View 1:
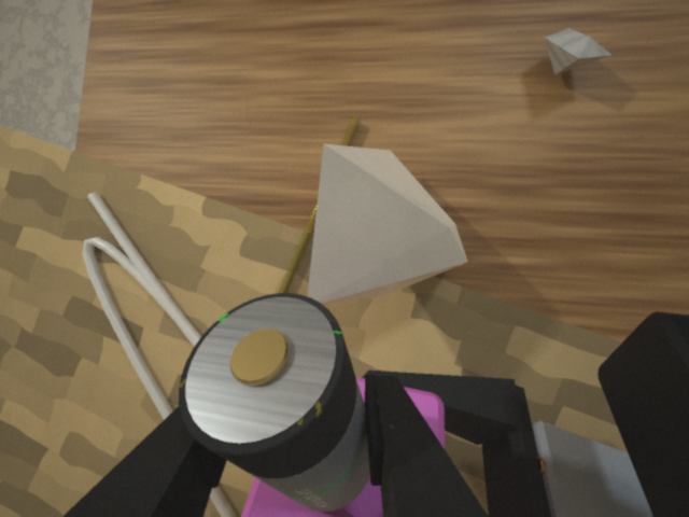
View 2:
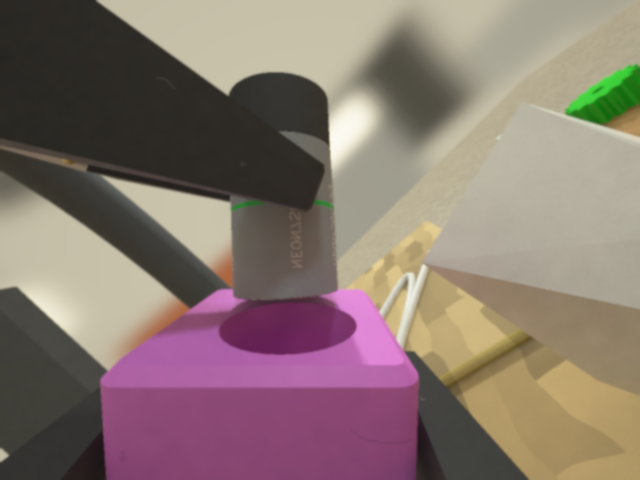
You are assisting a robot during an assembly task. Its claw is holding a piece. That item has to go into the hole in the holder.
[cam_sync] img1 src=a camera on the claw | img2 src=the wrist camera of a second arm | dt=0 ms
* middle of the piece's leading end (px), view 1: (327, 448)
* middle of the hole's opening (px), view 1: (373, 454)
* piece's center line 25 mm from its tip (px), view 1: (303, 415)
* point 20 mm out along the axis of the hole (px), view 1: (379, 429)
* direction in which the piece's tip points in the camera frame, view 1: [0.16, 0.71, 0.68]
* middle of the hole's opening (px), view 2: (289, 322)
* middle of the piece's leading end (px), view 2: (286, 293)
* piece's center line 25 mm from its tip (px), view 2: (282, 195)
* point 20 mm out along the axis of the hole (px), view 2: (288, 227)
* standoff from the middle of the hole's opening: 2.9 mm
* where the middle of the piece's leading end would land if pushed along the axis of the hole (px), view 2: (286, 304)
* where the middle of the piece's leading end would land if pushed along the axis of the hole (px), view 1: (327, 452)
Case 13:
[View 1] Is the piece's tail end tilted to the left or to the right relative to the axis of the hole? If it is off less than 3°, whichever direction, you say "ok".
left
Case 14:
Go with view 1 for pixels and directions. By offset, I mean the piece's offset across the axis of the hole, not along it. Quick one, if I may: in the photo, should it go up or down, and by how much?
Down, 0.7 mm
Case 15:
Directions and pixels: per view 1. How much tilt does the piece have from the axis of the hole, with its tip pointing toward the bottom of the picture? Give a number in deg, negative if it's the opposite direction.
-0.9
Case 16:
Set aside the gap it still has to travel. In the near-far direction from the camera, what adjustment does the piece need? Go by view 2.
Move it nearer the camera.
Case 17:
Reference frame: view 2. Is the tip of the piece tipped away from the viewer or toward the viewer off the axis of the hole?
toward
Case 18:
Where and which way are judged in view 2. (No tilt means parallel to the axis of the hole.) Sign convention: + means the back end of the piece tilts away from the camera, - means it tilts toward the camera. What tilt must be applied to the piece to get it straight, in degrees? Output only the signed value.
-9.1
